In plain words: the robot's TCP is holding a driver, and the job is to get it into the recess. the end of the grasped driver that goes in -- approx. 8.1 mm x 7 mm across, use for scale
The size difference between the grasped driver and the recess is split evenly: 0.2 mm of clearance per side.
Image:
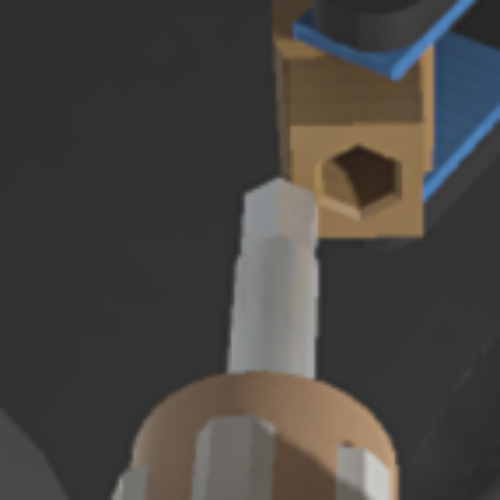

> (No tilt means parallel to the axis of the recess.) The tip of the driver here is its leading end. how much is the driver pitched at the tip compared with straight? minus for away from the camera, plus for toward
-4°
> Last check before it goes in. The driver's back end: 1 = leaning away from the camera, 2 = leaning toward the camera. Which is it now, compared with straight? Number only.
2
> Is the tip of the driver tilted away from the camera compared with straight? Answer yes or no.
yes
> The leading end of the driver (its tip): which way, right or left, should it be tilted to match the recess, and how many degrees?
Left, 2°
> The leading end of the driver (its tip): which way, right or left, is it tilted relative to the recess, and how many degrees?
Right, 2°
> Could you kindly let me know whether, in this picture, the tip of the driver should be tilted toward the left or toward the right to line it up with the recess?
The tip should be tilted toward the left.
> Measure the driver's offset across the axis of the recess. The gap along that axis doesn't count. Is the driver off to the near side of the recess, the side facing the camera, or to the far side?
far
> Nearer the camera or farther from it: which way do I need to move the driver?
Nearer the camera.
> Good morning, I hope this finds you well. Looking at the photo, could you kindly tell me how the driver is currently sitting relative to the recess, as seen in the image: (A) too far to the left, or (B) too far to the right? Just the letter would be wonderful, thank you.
A
